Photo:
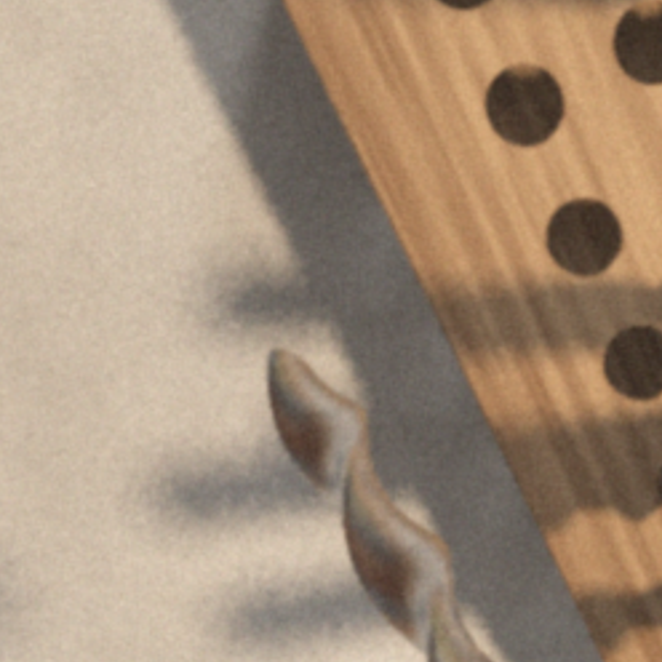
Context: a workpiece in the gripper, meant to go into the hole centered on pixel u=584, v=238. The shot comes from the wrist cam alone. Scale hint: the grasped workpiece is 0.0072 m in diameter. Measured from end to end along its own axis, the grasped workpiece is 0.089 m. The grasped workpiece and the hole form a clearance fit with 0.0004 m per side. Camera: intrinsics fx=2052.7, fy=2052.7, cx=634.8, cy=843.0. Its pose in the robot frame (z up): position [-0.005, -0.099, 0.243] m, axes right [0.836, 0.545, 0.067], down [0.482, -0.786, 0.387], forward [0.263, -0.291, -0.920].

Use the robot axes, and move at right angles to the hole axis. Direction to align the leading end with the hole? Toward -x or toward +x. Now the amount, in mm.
+x, 18.7 mm
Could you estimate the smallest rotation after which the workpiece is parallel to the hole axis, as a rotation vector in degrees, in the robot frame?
[-8, -32, 0]
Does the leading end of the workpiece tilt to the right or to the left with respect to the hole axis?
Left
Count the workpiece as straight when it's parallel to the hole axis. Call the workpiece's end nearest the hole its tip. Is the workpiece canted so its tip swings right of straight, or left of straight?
Left
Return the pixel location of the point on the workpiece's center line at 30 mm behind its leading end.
(424, 600)
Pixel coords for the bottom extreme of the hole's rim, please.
(584, 278)
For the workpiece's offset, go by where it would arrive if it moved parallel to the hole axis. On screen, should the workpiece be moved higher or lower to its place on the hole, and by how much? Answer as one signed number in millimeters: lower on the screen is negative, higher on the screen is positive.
+5.8 mm
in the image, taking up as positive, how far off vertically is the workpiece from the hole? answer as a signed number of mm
-5.8 mm
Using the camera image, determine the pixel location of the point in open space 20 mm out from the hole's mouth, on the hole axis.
(593, 262)
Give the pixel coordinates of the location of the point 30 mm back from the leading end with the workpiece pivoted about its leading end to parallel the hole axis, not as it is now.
(257, 454)
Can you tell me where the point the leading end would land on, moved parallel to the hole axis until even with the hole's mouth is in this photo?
(332, 298)
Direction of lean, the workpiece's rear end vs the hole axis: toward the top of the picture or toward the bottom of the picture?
Down
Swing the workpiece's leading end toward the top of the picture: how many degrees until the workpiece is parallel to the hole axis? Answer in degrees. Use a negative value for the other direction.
-24
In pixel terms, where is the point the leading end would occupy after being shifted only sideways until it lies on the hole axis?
(608, 302)
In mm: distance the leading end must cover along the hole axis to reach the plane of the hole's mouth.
Hard to tell from nearly end-on: about 38 to 61 mm. A look from the side would help.
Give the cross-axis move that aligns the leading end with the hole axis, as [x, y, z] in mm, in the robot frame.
[18.7, 19.2, 0.0]
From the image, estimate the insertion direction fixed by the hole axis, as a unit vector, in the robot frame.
[0.00, 0.00, -1.00]
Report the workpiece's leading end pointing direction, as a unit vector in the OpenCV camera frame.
[-0.42, -0.69, 0.59]
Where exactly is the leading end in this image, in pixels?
(294, 377)
